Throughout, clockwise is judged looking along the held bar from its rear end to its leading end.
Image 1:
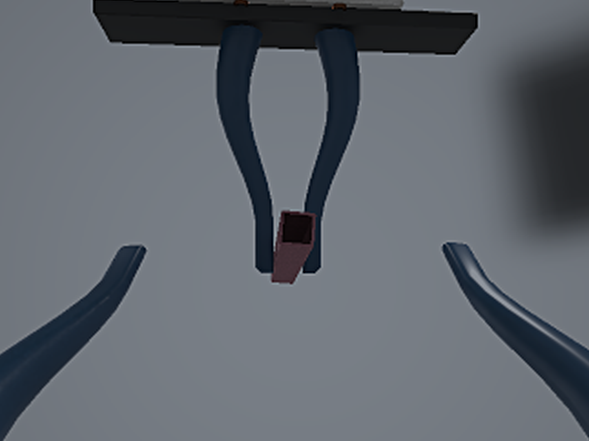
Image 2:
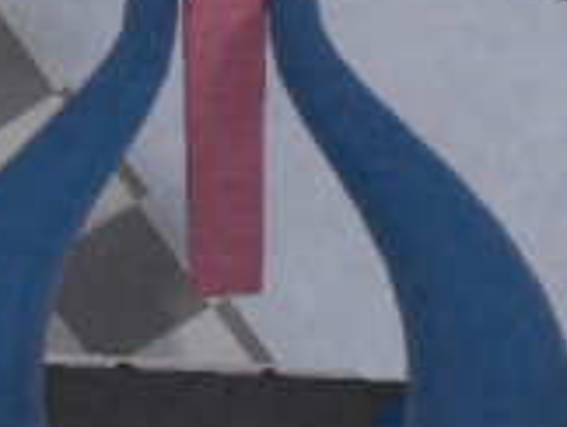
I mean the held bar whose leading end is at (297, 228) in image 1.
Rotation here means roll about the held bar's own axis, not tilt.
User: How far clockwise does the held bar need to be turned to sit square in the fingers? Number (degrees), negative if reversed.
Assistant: 5
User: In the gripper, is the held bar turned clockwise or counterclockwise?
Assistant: counterclockwise
